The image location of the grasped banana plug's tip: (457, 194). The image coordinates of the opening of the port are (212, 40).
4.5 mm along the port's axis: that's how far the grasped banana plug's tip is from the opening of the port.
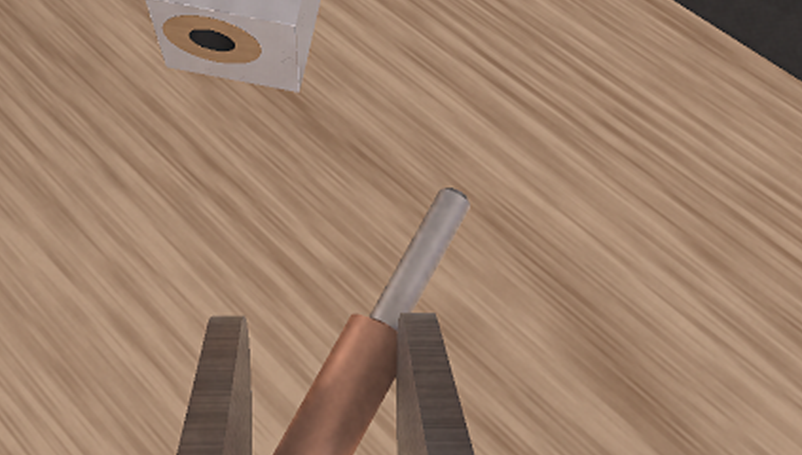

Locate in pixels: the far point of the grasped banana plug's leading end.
(455, 197)
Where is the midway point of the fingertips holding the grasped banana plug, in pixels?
(323, 376)
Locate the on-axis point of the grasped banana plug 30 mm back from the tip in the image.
(328, 426)
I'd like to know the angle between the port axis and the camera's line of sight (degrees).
66 degrees
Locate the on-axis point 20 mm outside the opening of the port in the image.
(164, 228)
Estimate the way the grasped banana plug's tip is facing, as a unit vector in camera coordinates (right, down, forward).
[0.49, -0.85, 0.21]
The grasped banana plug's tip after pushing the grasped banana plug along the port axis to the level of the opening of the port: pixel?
(464, 157)
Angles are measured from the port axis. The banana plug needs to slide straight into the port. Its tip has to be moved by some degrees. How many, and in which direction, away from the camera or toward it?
2 degrees, away from the camera.
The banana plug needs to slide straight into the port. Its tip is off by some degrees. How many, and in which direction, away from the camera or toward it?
2 degrees, toward the camera.
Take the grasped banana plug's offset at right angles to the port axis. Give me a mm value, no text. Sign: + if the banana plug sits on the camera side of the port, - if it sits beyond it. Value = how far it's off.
-16.8
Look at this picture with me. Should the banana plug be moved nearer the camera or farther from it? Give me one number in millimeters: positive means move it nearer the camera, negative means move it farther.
+16.8 mm
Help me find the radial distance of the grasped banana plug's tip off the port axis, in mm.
33.4 mm
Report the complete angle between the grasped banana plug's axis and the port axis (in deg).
17 degrees
